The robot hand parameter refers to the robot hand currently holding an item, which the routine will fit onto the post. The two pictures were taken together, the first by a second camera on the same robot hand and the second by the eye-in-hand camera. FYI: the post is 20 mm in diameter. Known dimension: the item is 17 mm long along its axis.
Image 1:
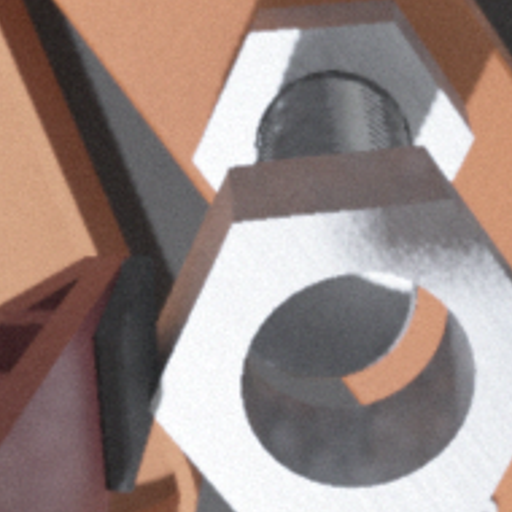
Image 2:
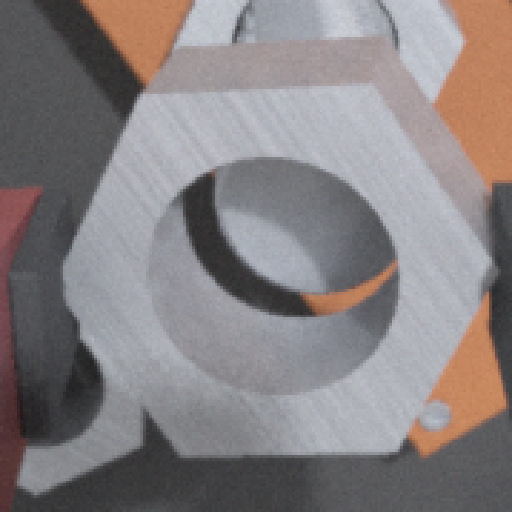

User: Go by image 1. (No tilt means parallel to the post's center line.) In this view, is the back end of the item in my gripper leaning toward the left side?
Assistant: No

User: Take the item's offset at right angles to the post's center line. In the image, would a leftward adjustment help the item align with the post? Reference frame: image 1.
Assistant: Yes

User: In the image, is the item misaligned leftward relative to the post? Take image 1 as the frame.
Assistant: No
